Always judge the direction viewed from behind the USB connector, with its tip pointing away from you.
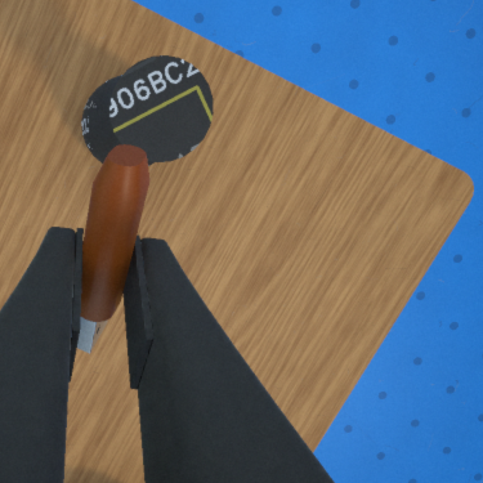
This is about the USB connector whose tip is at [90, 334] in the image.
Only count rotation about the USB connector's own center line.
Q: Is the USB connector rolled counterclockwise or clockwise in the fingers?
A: Clockwise
